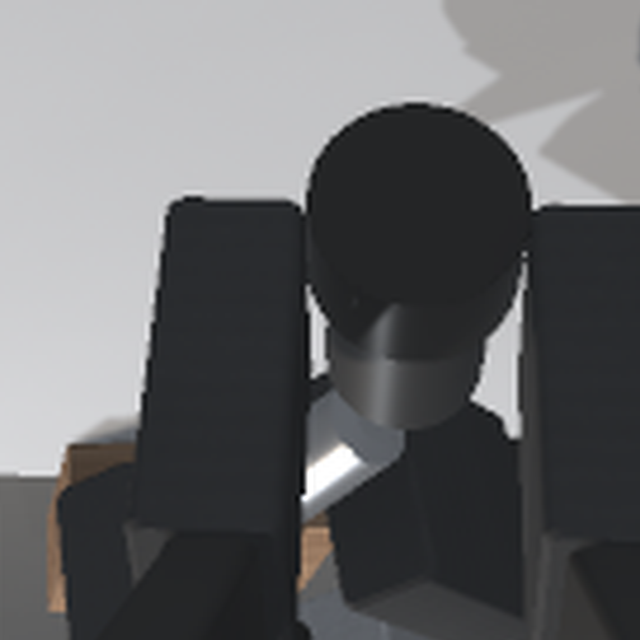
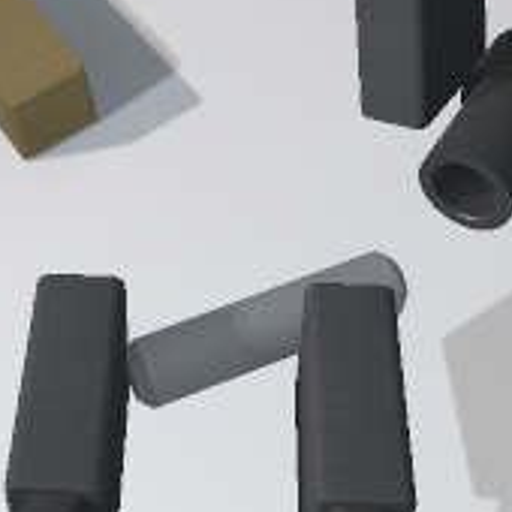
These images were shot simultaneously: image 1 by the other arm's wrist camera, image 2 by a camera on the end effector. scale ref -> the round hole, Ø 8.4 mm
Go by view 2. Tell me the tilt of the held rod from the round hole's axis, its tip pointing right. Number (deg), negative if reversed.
32
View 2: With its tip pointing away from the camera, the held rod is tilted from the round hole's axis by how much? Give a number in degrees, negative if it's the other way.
-10
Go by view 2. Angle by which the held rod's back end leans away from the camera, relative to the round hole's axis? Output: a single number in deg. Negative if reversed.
10
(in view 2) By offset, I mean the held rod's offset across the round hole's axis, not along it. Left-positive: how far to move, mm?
-0.9 mm
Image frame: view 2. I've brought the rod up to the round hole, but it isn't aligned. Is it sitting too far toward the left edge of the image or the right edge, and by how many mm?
The left edge, 0.9 mm
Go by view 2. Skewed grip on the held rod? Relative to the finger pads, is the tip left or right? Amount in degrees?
Right, 65 degrees
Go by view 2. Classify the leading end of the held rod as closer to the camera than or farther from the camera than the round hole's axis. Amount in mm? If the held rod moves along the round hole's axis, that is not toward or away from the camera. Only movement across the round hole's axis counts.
Farther, 1.7 mm
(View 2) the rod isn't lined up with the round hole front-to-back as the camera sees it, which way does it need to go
forward, toward the camera
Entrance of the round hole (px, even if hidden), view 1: (404, 352)
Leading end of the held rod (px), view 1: (377, 414)
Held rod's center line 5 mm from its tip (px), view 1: (343, 439)
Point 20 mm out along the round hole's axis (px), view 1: (394, 453)
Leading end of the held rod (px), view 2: (396, 278)
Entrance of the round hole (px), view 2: (464, 191)
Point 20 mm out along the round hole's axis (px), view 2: (386, 310)
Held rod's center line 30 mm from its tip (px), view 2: (147, 372)
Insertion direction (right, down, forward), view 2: [0.56, -0.55, 0.62]
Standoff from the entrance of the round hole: 14.6 mm
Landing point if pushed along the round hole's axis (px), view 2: (452, 194)
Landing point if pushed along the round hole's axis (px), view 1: (383, 338)
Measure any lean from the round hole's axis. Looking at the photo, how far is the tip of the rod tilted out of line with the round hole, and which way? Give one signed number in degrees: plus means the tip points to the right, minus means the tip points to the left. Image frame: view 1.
32°
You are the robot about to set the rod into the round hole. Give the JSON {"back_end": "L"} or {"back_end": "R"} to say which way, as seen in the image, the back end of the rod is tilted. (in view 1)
{"back_end": "L"}
